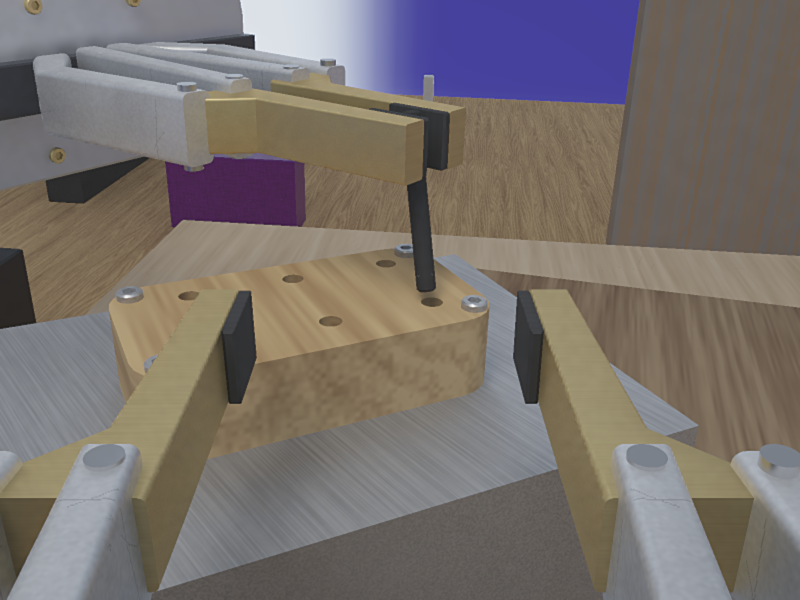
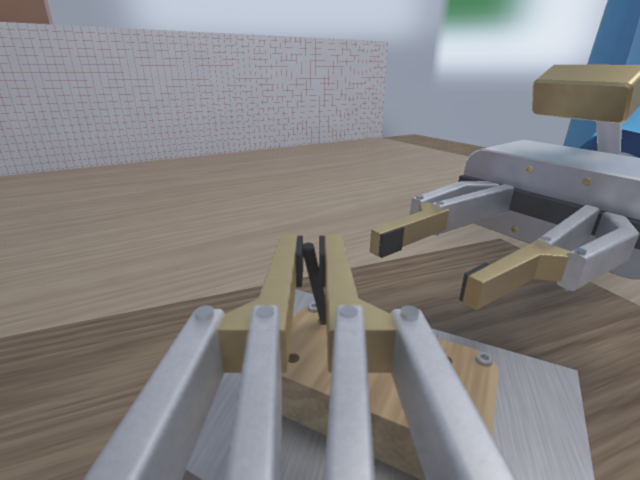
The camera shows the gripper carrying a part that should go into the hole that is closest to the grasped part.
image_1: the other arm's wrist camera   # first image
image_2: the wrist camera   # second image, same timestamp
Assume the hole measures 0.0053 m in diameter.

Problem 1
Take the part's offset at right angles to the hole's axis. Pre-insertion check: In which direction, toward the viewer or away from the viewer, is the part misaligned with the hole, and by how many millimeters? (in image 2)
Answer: Toward the viewer, 1 mm
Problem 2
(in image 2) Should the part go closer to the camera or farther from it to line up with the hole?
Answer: Farther
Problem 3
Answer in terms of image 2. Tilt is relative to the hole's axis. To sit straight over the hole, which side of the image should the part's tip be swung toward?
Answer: Left
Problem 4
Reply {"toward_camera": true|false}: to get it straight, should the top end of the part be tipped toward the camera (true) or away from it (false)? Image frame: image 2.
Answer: {"toward_camera": false}
